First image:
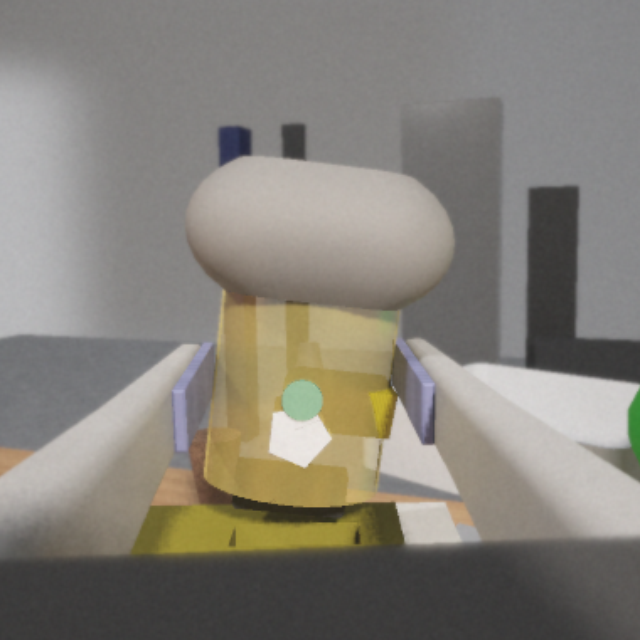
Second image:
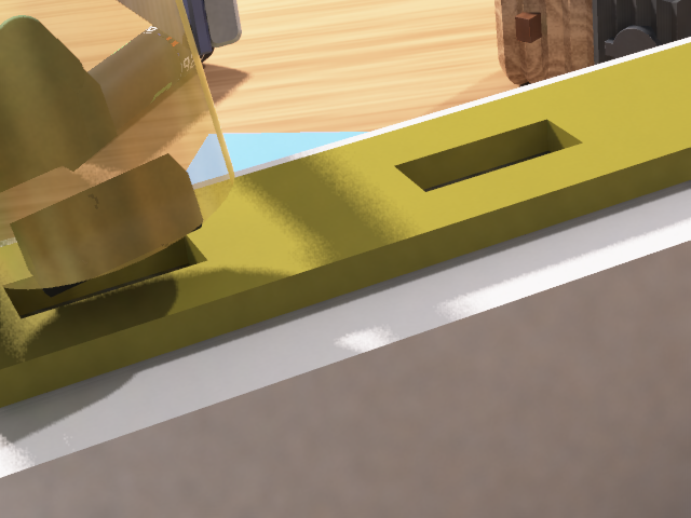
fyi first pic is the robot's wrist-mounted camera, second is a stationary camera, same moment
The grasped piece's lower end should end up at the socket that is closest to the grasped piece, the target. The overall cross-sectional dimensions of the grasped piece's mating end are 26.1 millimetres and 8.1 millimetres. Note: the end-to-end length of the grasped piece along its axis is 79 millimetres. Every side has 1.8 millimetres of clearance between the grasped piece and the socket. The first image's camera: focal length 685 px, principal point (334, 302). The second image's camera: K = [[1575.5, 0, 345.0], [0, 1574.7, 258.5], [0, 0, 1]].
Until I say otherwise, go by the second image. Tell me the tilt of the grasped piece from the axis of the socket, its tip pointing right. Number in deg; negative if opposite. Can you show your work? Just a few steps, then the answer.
Tip at (118, 251)
30 mm back along its center line: (55, 78)
If it were straight, that would be at (80, 68)
The difference has a component of 26.6 px left
At about 7.16 px/mm, that's 26.6 / 7.16 = 3.7 mm
Its back end leans asin(3.7 / 30) = 7° that way, so its tip points right
So: 7
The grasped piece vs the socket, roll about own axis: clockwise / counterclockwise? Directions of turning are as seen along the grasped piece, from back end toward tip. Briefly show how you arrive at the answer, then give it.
Across its tip, its midline runs from (43, 286) to (191, 217)
Matched to the socket, that would run from (42, 284) to (192, 219)
So it's rolled about 2° counterclockwise
So: Counterclockwise
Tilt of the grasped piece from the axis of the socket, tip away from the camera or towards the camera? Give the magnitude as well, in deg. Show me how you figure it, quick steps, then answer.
Tip at (118, 251)
30 mm back along its center line: (55, 78)
If it were straight, that would be at (80, 68)
The difference has a component of 3.7 px towards the camera
At about 2.59 px/mm, that's 3.7 / 2.59 = 1.4 mm
Its back end leans asin(1.4 / 30) = 3° that way, so its tip points away from the camera
So: 3° away
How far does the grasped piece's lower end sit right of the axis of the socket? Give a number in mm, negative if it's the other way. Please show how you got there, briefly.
Tip at (118, 251), socket at (105, 273)
Gap along the axis ≈ 4.9 mm
Pushed straight in, it lands at (124, 279)
Its miss has a component of 17.6 px right
Scale that way ≈ 6.59 px/mm
Offset = 17.6 / 6.59 = 2.7 mm
So: 2.7
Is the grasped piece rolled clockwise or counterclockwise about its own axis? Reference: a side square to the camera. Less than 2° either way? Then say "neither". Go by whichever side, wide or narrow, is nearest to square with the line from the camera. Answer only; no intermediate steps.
Counterclockwise
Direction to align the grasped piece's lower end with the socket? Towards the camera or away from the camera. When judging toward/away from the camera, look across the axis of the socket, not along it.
Away
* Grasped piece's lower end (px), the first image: (287, 507)
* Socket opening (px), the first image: (295, 533)
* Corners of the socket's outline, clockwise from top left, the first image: (235, 524), (358, 522), (361, 544), (228, 546)
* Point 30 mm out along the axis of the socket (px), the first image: (293, 407)
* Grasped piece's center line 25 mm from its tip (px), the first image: (299, 404)
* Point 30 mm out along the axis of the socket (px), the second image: (67, 94)
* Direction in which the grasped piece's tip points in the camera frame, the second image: [0.22, 0.81, 0.54]
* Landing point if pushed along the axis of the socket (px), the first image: (288, 526)
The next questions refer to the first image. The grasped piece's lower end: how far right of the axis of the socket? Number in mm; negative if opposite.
-1.7
